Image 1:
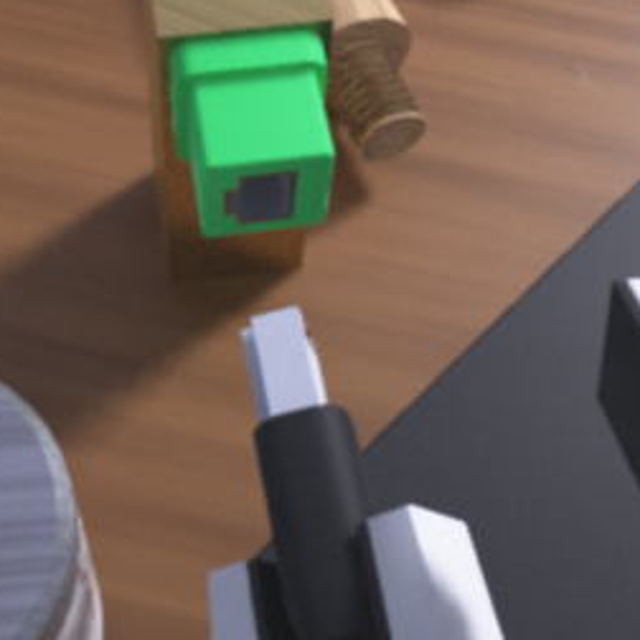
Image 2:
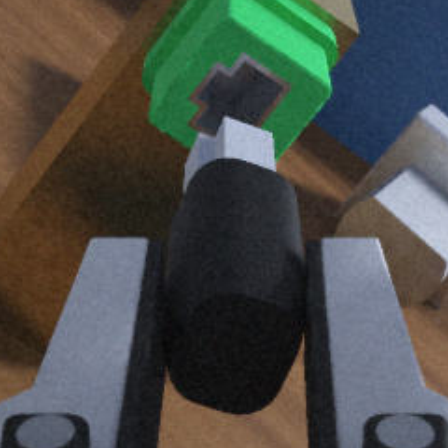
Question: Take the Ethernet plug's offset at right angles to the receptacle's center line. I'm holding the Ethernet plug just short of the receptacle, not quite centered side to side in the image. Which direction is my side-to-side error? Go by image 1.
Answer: Leftward.
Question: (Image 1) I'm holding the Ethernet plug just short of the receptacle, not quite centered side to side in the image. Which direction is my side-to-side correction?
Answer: Rightward.
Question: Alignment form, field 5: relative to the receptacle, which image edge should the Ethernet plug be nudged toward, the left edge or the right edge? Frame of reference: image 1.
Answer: Right edge
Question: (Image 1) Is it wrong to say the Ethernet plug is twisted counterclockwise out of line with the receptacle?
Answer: No
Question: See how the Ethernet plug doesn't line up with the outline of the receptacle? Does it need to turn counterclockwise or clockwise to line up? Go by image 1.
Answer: clockwise
